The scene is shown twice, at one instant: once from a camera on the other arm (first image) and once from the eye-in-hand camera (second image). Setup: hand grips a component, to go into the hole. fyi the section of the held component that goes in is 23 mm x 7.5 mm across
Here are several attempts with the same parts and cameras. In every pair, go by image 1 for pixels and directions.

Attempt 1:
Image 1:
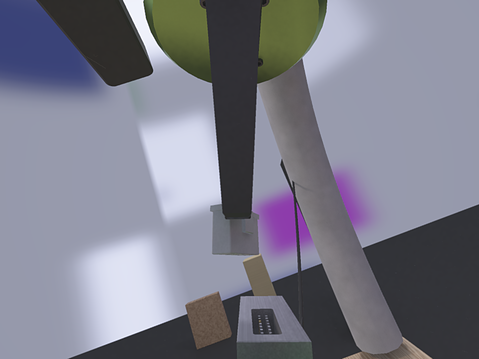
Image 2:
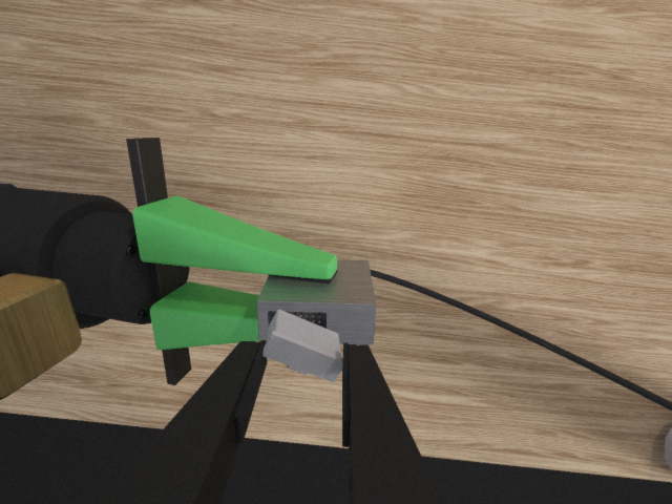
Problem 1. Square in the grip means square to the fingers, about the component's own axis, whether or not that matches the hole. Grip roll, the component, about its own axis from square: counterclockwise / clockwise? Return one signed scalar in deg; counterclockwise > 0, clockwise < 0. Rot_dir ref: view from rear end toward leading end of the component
-27

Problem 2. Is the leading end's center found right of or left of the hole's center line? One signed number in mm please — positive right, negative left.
-8.5

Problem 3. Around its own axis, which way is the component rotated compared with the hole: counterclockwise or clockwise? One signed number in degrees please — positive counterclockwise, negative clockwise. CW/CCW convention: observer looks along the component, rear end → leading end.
-27

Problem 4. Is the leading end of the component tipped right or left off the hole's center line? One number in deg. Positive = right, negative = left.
0

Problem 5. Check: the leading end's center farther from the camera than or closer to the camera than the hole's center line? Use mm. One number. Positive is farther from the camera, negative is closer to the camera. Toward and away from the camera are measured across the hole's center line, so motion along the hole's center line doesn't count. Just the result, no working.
4.6

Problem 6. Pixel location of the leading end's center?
[237, 254]

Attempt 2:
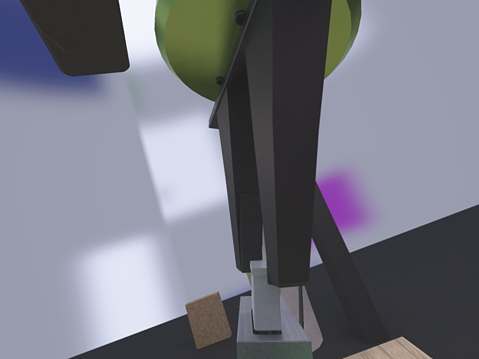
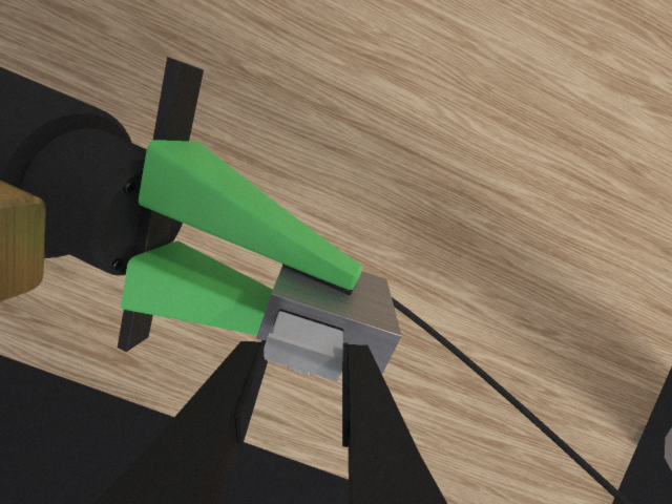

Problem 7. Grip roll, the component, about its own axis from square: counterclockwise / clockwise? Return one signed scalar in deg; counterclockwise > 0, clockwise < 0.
-18

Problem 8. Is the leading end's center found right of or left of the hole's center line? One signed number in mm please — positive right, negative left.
0.1

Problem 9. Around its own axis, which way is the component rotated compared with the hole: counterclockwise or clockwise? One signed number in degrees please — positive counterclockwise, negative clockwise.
0

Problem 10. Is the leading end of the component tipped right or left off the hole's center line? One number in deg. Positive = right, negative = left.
0

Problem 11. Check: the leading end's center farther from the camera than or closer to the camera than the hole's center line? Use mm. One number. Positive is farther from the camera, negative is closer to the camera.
0.0

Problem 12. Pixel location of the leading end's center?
[264, 317]

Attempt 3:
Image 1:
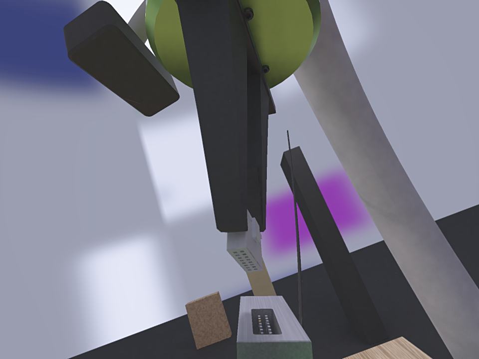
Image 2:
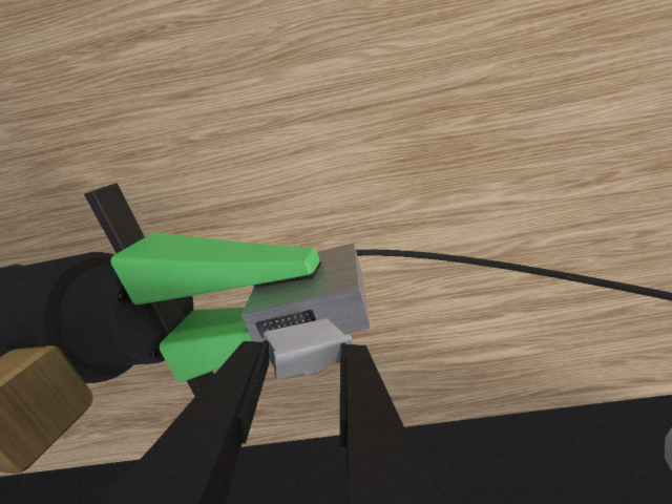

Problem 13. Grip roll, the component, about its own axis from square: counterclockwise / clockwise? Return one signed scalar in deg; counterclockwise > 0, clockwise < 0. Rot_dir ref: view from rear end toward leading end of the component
2

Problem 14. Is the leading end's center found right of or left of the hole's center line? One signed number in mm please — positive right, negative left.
-5.7

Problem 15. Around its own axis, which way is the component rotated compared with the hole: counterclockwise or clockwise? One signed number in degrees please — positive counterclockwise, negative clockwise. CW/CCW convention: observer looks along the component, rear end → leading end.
-17

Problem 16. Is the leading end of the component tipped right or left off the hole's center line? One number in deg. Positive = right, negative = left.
1

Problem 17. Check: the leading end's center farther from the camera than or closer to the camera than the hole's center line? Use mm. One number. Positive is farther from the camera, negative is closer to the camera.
7.8

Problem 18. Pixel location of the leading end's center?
[246, 261]

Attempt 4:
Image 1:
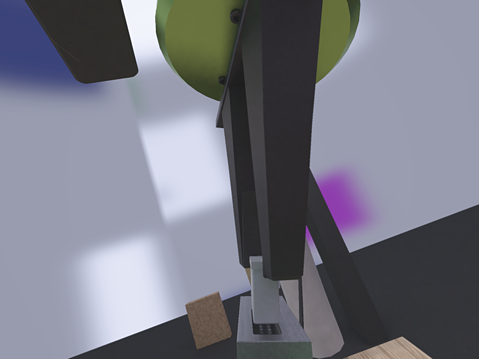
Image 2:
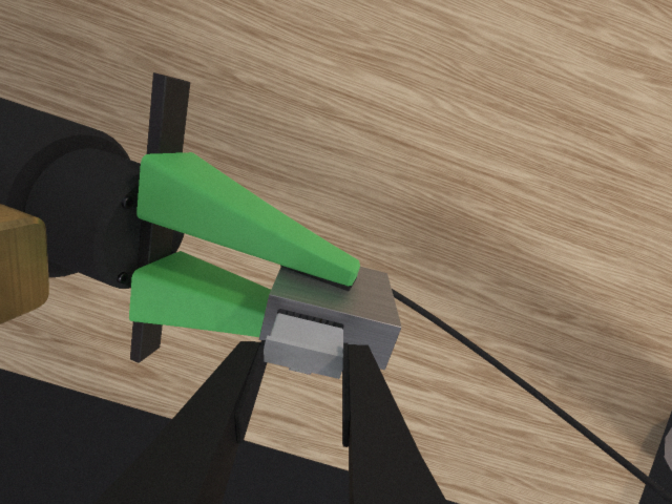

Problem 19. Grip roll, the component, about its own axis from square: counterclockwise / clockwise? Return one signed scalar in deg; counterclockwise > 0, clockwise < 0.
-14

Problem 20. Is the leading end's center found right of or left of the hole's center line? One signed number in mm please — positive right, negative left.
0.0

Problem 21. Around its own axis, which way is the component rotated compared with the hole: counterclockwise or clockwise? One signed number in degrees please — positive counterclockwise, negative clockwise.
0

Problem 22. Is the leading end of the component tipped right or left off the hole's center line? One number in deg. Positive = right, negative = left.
0

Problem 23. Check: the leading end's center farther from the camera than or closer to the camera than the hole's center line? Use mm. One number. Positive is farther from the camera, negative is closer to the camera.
0.0

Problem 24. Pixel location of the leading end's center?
[264, 311]

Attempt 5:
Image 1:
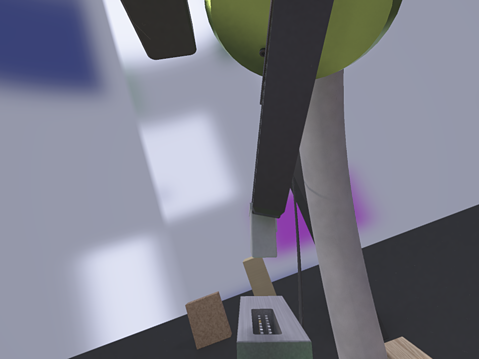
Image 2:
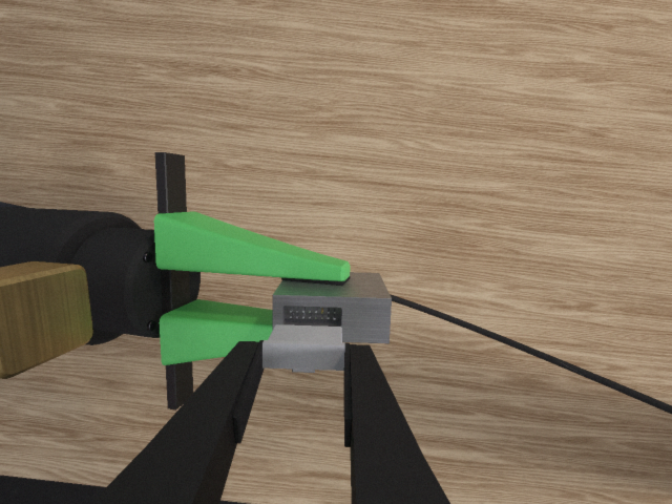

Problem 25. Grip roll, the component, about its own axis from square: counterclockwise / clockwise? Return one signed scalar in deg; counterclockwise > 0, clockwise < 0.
0

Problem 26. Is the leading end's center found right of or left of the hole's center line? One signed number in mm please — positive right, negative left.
0.1

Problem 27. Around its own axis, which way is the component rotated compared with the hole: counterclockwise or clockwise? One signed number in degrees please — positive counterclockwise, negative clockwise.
0

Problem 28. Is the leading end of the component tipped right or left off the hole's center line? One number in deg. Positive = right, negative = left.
0

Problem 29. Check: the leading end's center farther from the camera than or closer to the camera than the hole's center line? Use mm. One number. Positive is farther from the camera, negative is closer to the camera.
0.0

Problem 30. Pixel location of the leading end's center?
[262, 255]

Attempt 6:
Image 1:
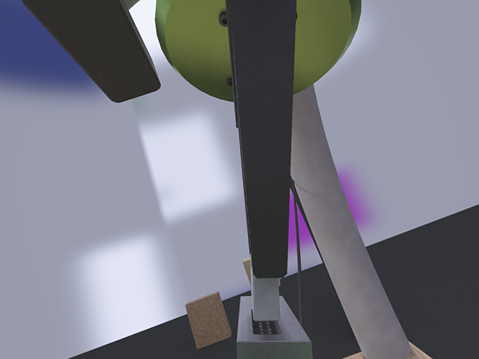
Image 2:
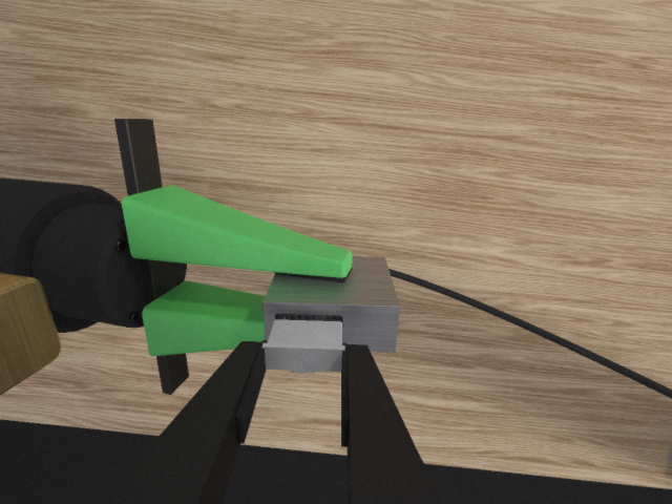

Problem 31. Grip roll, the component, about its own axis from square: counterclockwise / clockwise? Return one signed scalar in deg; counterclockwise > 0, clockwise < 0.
0

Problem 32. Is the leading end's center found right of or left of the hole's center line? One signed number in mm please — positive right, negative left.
0.0

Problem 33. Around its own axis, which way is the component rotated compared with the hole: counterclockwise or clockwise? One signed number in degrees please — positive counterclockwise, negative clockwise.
0

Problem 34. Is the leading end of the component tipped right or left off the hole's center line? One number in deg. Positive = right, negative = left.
0

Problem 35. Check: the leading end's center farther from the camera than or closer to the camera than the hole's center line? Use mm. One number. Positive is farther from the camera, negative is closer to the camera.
0.0

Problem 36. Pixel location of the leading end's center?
[263, 308]
